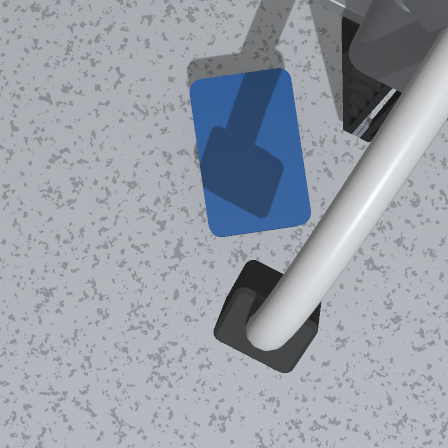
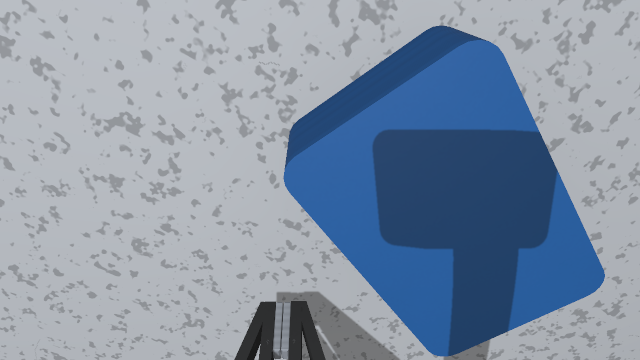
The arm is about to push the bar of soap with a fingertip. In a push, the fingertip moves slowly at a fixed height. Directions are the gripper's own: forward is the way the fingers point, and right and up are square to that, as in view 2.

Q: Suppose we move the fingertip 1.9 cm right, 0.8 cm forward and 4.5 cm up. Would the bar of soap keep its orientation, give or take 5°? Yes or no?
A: No
